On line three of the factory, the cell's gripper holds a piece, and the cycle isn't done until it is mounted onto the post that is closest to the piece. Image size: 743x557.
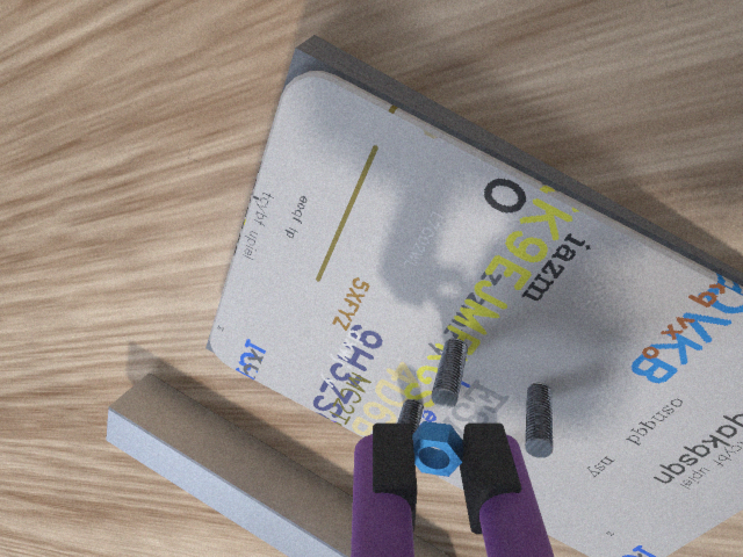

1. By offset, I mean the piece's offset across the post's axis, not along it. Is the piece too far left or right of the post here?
right
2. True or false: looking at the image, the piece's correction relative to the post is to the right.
False
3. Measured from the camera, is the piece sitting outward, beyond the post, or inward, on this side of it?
Outward
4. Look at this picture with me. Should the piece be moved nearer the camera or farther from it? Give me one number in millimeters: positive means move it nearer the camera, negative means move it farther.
+2.7 mm
